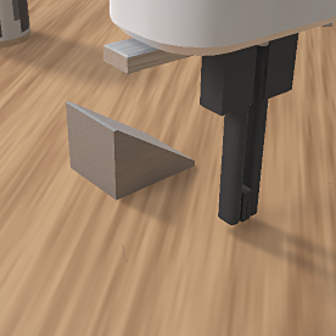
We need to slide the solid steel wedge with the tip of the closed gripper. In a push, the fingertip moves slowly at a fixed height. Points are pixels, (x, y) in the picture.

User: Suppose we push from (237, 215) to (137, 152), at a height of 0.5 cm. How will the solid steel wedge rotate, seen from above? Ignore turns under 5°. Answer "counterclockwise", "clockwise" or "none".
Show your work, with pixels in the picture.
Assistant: In the picture, it goes mostly left.
The center of mass is at (121, 149). Projected to the push's height, it's at (121, 163).
The push's line passes above the center of mass.
Pushing left, above the center of mass, turns it counterclockwise.
Answer: counterclockwise
